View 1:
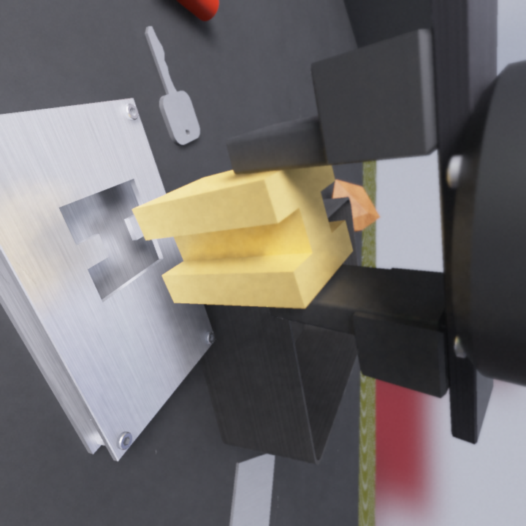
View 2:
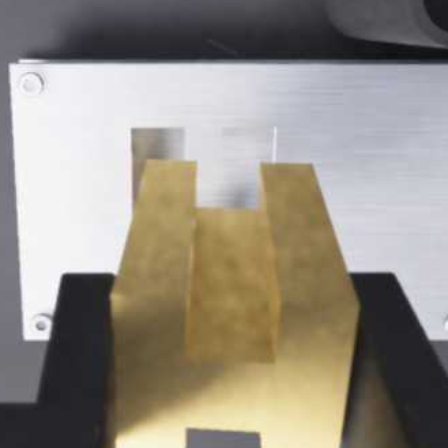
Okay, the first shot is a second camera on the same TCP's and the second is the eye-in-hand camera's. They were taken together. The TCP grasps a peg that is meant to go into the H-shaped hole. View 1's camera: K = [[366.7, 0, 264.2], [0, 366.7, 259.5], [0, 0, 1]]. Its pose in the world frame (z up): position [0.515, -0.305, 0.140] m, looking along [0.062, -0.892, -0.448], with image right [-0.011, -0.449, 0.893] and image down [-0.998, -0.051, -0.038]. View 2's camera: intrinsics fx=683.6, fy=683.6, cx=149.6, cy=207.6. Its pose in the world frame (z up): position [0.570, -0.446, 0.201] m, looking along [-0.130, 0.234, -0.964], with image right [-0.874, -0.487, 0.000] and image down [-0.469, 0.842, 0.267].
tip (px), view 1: x=189, y=237
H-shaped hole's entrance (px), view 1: x=119, y=237
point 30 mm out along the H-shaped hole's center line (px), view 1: x=176, y=231
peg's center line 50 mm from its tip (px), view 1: x=304, y=222
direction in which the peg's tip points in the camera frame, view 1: [-0.79, 0.04, 0.61]
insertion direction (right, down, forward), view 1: [-0.89, 0.04, 0.45]
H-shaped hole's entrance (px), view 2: x=202, y=198
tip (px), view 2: x=225, y=234
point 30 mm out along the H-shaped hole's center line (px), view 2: x=211, y=230
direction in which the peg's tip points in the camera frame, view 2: [0.09, -0.43, 0.90]
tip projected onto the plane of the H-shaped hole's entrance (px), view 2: x=212, y=196
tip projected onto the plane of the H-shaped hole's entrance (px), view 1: x=122, y=242
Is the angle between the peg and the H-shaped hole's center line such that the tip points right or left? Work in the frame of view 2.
right
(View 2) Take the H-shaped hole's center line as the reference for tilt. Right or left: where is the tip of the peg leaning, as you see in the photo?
right
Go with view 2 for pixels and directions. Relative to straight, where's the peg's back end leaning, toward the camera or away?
It's leaning away from the camera.
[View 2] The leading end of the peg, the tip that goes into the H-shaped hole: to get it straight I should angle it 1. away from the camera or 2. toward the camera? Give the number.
1
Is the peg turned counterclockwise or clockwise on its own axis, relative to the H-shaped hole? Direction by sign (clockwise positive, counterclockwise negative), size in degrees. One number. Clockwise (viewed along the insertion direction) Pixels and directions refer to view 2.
0.0
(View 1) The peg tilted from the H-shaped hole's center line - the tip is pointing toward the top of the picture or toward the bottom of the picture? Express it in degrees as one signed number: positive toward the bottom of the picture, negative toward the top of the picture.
+1.7
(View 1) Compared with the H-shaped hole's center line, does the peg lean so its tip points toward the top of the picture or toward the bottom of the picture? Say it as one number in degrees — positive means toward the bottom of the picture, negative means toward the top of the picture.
+1.7
